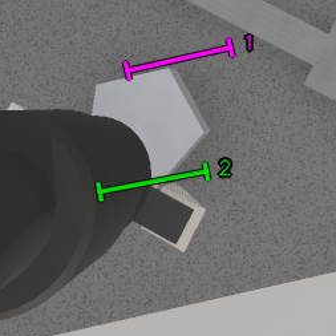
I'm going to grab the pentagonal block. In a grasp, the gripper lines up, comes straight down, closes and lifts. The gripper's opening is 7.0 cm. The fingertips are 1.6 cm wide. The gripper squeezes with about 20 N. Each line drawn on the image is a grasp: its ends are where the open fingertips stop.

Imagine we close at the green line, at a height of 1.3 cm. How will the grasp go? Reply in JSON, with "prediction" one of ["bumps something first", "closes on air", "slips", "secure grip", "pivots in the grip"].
{"prediction": "slips"}
